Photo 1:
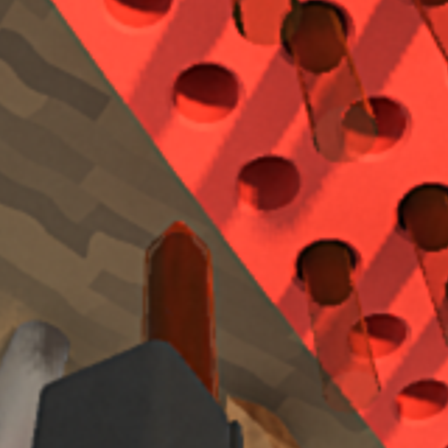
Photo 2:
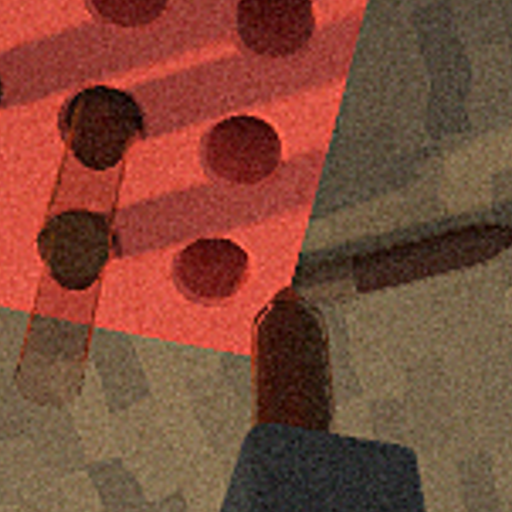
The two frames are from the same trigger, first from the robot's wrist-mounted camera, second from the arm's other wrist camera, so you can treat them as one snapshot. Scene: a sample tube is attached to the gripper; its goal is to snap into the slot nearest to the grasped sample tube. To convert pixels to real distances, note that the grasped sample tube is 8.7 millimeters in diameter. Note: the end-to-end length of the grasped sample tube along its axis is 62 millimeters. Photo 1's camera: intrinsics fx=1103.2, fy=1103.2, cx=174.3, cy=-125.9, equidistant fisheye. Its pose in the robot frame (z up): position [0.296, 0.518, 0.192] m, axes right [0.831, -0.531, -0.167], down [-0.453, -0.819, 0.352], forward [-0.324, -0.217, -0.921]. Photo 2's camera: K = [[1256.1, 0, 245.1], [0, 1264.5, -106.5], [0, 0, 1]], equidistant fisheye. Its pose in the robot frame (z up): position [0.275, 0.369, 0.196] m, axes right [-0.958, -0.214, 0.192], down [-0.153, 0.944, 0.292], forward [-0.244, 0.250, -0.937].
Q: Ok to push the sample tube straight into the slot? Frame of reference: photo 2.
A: Not yet. Shift the sample tube 5.2 mm left and 1.5 mm towards the camera. Then guide it straight in.
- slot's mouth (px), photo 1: [206, 96]
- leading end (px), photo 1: [178, 227]
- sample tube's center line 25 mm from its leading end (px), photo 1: [178, 343]
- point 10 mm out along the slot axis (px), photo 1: [207, 124]
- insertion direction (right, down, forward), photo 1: [0.00, -0.26, 0.97]
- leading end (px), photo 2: [287, 293]
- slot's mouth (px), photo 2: [243, 153]
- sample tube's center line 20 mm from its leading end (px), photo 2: [292, 396]
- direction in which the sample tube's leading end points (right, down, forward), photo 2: [0.00, -0.26, 0.97]
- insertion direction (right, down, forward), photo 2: [0.00, -0.26, 0.97]
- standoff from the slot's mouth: 34.9 mm
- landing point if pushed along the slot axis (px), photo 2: [279, 161]
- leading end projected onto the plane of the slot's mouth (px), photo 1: [177, 111]
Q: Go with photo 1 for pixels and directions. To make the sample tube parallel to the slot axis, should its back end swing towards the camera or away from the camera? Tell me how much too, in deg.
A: 0 degrees
